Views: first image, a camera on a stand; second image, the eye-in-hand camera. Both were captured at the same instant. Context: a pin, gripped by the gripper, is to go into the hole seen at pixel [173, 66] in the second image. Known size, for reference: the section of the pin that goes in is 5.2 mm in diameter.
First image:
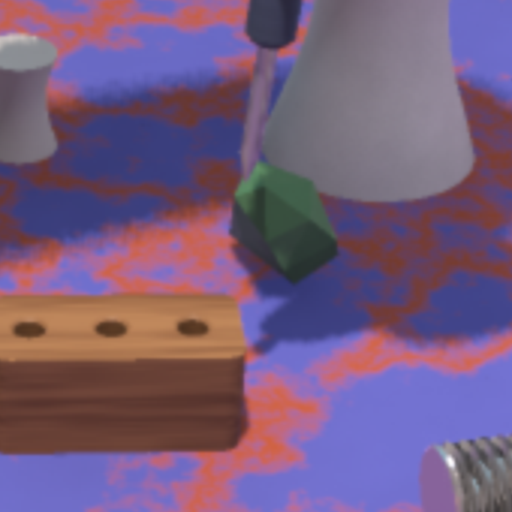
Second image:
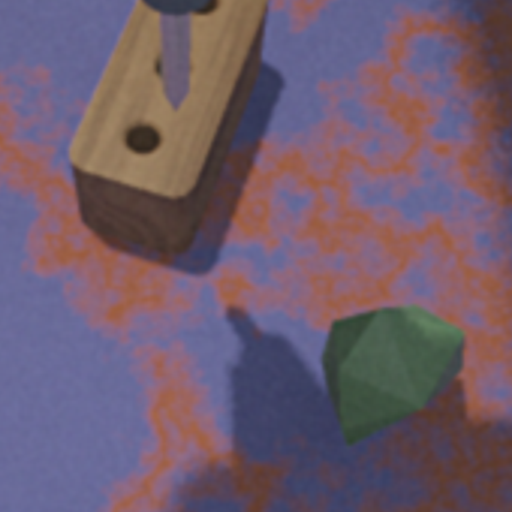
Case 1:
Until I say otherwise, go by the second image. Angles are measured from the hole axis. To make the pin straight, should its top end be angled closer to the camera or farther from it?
It should be angled farther from the camera.
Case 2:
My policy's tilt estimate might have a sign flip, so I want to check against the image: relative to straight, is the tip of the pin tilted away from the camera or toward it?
The tip is tilted away from the camera.
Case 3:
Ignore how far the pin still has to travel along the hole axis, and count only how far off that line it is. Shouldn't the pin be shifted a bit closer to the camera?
No
